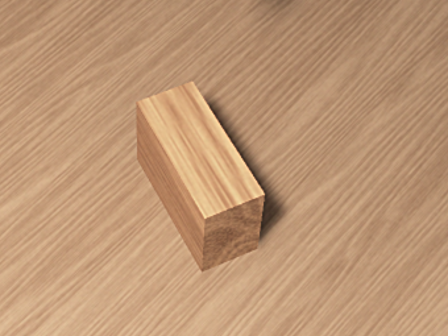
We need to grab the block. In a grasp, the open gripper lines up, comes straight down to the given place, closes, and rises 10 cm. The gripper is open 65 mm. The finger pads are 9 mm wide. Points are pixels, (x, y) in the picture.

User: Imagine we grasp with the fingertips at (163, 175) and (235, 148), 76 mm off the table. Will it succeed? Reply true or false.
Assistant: true
